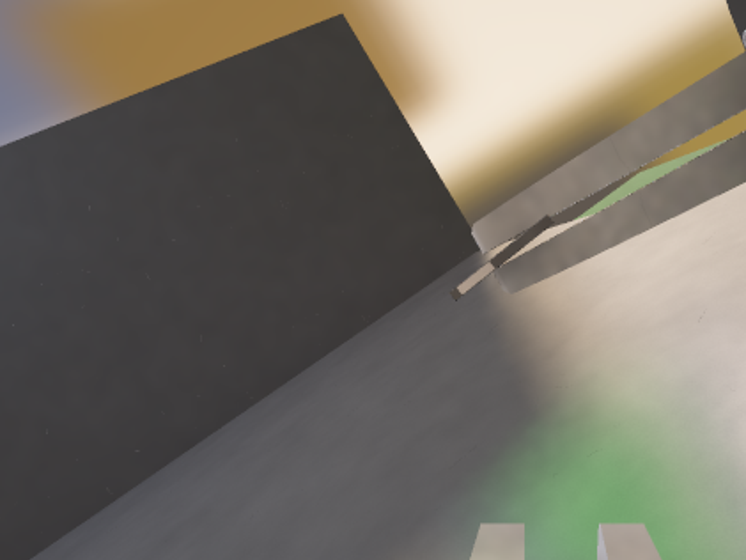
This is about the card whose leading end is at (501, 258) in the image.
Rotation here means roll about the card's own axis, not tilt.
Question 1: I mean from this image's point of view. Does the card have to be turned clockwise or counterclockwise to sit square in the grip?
clockwise
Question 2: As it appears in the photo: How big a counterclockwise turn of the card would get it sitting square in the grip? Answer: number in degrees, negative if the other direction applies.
-9.3
